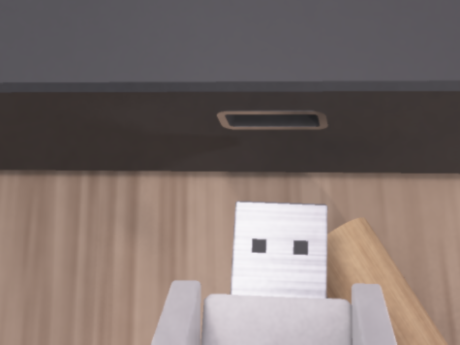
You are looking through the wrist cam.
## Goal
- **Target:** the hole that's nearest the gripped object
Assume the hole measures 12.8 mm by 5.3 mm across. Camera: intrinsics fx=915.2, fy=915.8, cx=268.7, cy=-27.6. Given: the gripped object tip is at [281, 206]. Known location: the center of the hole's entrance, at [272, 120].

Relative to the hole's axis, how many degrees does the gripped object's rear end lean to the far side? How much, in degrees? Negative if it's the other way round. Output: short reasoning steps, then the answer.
Tip at [281, 206]
10 mm back along its center line: [278, 285]
If it were straight, that would be at [278, 285]
The difference has a component of 0.1 px to the near side
At about 1.35 px/mm, that's 0.1 / 1.35 = 0.1 mm
Its rear end leans asin(0.1 / 10) = 1° that way, so its tip points to the far side
Answer: -1

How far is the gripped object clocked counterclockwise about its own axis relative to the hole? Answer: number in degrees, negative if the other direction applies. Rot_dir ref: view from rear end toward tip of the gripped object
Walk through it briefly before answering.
Across its tip, its midline runs from [236, 204] to [326, 208]
Matched to the hole, that would run from [236, 205] to [326, 206]
So it's rolled about 6° clockwise
Answer: -6

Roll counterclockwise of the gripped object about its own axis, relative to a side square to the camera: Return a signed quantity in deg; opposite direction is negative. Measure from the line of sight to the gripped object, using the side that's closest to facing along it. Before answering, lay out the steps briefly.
Across its tip, its midline runs from [236, 204] to [326, 208]
Square to the camera, that would run from [236, 204] to [326, 208]
So it's rolled about 0°
Answer: 0
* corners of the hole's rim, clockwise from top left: [223, 113], [317, 113], [320, 126], [230, 126]
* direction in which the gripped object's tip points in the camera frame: [0.04, -0.88, 0.48]

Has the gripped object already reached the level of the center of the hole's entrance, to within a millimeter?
no
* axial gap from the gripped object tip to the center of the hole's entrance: 11.7 mm
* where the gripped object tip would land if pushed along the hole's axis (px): [284, 121]
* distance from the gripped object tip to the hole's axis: 1.7 mm
